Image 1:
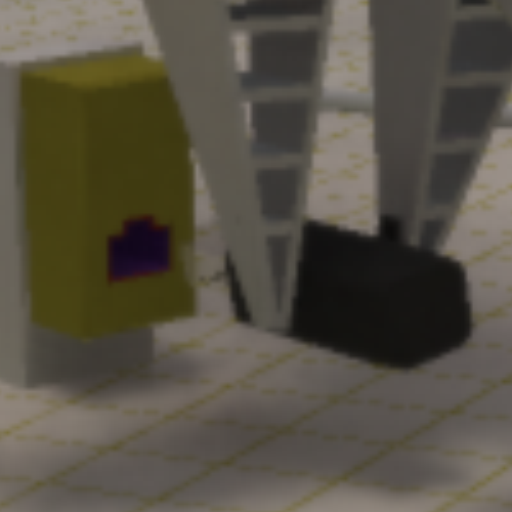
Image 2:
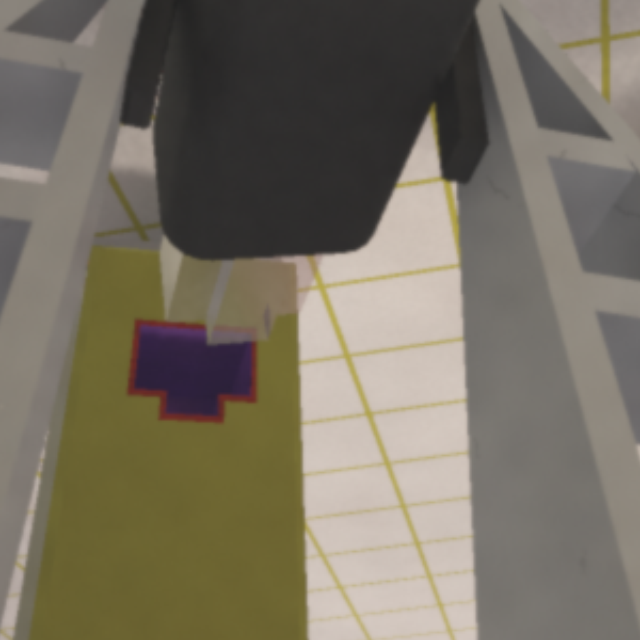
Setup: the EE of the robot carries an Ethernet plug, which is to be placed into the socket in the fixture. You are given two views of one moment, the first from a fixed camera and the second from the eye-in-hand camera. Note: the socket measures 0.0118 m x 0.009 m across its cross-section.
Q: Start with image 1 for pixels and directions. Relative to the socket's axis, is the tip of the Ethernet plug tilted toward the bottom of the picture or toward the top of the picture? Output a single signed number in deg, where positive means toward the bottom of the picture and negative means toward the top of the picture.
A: 0
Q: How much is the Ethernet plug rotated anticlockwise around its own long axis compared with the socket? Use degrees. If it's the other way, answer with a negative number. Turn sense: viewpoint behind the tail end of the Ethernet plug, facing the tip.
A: 9
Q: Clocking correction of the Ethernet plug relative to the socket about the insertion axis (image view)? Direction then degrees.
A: CW 9 deg
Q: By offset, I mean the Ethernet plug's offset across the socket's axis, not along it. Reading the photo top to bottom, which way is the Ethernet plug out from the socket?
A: Toward the top
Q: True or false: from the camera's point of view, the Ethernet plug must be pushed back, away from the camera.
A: True
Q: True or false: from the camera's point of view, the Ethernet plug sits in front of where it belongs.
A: True
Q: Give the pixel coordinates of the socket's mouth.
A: (139, 253)
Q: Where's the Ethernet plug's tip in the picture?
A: (211, 253)
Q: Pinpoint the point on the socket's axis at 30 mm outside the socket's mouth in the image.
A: (249, 284)
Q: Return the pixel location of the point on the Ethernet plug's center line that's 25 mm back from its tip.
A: (307, 280)
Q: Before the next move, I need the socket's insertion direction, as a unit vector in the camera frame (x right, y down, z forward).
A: [-0.53, -0.22, 0.82]
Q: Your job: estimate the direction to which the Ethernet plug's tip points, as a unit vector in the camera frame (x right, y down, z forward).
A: [-0.53, -0.22, 0.82]
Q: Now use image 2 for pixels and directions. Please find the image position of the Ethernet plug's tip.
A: (228, 284)
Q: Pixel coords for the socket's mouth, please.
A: (194, 360)
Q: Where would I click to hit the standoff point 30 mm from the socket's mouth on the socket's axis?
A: (246, 182)
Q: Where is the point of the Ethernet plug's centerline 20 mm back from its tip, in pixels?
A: (274, 136)
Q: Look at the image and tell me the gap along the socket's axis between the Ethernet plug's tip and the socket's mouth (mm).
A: 20 mm
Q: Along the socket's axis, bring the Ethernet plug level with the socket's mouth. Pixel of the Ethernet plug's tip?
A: (195, 394)
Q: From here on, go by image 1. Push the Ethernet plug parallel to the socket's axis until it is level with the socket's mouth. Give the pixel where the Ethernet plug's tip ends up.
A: (138, 232)
